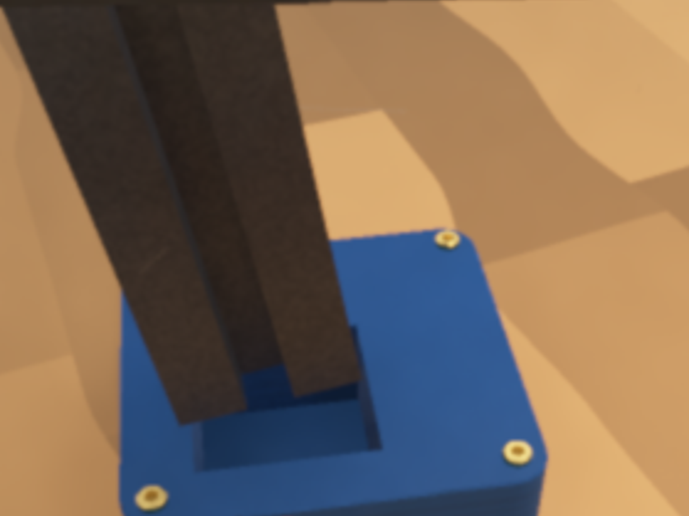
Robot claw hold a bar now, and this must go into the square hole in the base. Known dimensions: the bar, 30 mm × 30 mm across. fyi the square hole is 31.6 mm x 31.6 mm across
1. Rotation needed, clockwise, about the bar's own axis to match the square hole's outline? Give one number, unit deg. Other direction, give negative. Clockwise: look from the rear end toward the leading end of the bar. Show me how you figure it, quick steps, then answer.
Across its leading end, its midline runs from (173, 365) to (345, 321)
Matched to the square hole, that would run from (173, 362) to (346, 323)
So it's rolled about 3° counterclockwise
=> 3

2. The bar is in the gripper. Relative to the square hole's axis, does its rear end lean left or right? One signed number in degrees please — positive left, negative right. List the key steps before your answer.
Leading end at (259, 343)
50 mm back along its center line: (173, 72)
If it were straight, that would be at (226, 69)
The difference has a component of 53.6 px left
At about 7.46 px/mm, that's 53.6 / 7.46 = 7.2 mm
Its rear end leans asin(7.2 / 50) = 8° that way, so its leading end points right
=> 8

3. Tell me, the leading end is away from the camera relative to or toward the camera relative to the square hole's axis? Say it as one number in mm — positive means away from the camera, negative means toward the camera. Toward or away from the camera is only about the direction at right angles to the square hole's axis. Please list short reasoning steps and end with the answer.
Leading end at (259, 343), square hole at (280, 394)
Gap along the axis ≈ 11.0 mm
Pushed straight in, it lands at (265, 389)
Its miss has a component of 6.6 px away from the camera
Scale that way ≈ 4.01 px/mm
Offset = 6.6 / 4.01 = 1.6 mm
=> 1.6

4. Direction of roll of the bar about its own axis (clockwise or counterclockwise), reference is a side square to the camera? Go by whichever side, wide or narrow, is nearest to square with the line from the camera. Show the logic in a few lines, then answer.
Across its leading end, its midline runs from (173, 365) to (345, 321)
Square to the camera, that would run from (174, 369) to (344, 317)
So it's rolled about 5° clockwise
=> clockwise

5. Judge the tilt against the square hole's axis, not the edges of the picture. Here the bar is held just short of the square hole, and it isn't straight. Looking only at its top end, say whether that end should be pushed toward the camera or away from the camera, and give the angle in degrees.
Toward the camera, 2°

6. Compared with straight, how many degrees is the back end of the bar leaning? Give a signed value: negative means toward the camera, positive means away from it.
+2°
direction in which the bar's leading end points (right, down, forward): [0.16, 0.67, 0.72]
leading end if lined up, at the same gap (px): (275, 348)
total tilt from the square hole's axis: 8 deg
